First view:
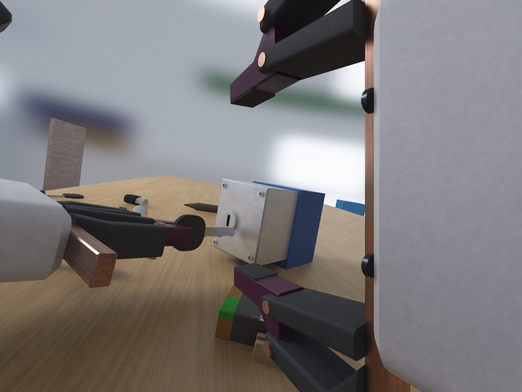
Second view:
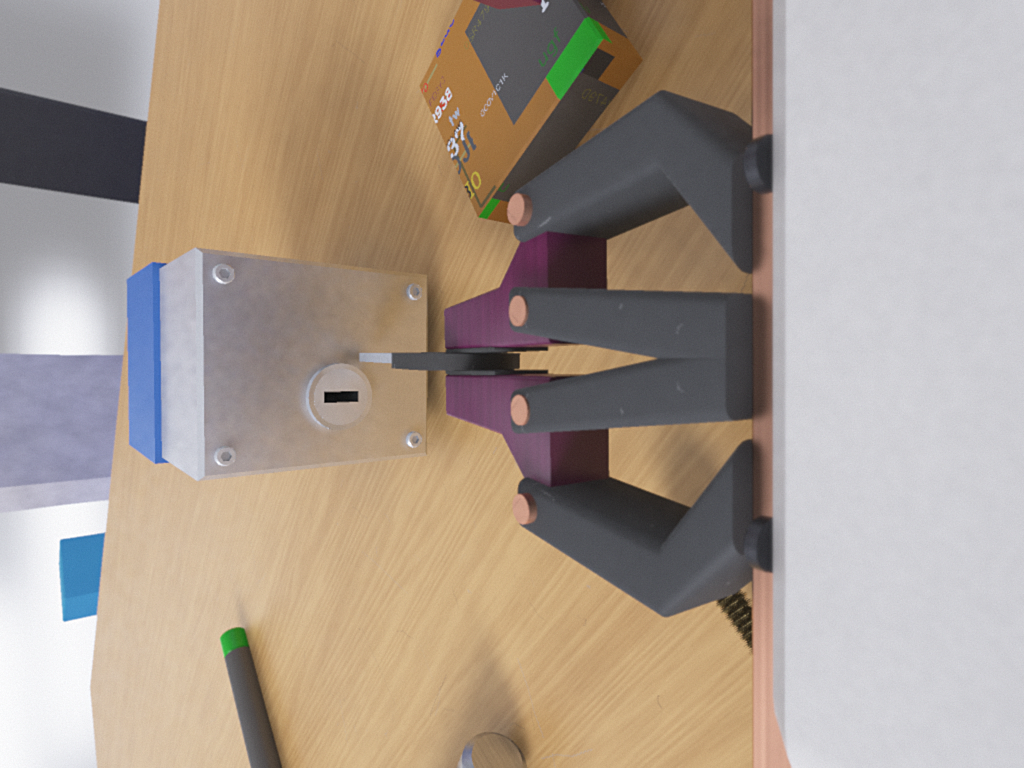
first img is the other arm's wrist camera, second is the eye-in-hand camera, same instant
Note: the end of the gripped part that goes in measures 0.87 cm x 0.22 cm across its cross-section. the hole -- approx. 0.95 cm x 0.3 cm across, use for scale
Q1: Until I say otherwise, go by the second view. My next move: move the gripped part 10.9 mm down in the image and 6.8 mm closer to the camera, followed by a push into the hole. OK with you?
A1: Not yet. Tilt the gripped part's back end 3 deg farther from the camera, pivoting on its leading end. Then make that move, and slide it straight in.
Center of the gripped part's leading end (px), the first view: x=234, y=232
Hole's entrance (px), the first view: x=228, y=220
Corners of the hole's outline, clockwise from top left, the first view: x=227, y=214, x=230, y=215, x=228, y=226, x=226, y=225
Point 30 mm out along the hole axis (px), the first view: x=198, y=221
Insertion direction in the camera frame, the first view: [0.64, 0.05, 0.77]
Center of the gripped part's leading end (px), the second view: x=370, y=356
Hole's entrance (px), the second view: x=341, y=396
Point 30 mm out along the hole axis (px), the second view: x=399, y=403
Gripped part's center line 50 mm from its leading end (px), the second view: x=474, y=361
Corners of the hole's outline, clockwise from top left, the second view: x=323, y=391, x=358, y=390, x=358, y=401, x=323, y=403
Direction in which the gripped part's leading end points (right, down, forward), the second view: [-0.60, -0.05, 0.80]
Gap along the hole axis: 1.4 mm
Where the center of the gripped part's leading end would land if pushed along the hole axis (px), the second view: x=368, y=356
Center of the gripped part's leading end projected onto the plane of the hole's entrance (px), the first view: x=235, y=232
